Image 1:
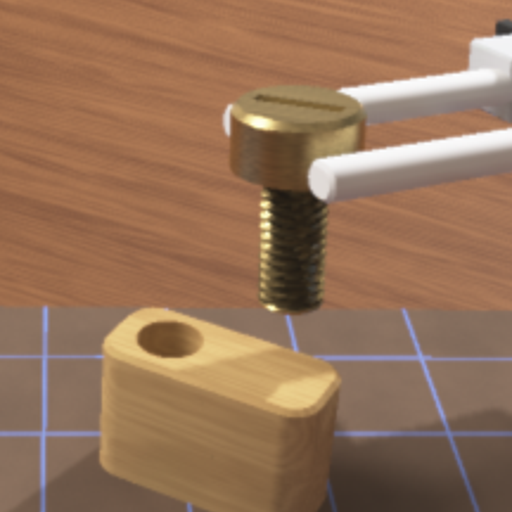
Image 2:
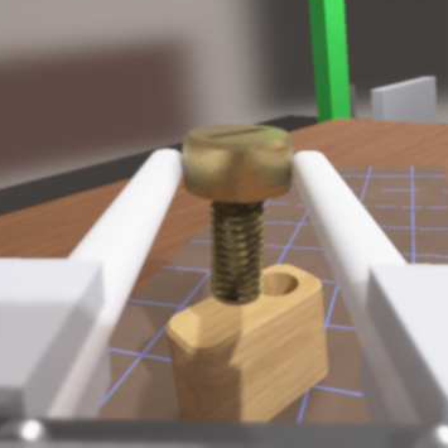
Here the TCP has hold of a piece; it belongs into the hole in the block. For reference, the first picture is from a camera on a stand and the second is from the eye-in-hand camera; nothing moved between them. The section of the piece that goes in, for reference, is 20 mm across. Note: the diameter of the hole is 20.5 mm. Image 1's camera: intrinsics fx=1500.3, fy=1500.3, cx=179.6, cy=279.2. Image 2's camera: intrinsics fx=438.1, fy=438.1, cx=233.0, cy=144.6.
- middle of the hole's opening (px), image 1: x=170, y=339
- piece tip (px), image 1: x=290, y=301
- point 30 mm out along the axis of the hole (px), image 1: x=175, y=252
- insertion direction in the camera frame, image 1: [-0.05, 0.85, 0.52]
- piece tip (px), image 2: x=236, y=292
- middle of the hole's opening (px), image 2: x=276, y=283
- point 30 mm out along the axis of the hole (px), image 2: x=269, y=221
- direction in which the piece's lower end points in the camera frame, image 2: [-0.01, 0.98, 0.22]
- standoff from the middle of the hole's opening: 16.2 mm
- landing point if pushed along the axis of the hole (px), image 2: x=241, y=330
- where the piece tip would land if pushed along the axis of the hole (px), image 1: x=285, y=347

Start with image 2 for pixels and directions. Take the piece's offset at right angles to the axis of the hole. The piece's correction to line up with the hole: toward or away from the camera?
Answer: Away

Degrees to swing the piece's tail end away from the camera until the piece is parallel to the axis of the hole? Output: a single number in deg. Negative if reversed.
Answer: 0

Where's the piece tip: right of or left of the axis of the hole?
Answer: left

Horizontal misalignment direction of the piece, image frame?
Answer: left

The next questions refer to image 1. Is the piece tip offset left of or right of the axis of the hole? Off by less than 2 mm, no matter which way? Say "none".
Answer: right

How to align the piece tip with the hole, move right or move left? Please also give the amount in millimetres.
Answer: left, 34.8 mm
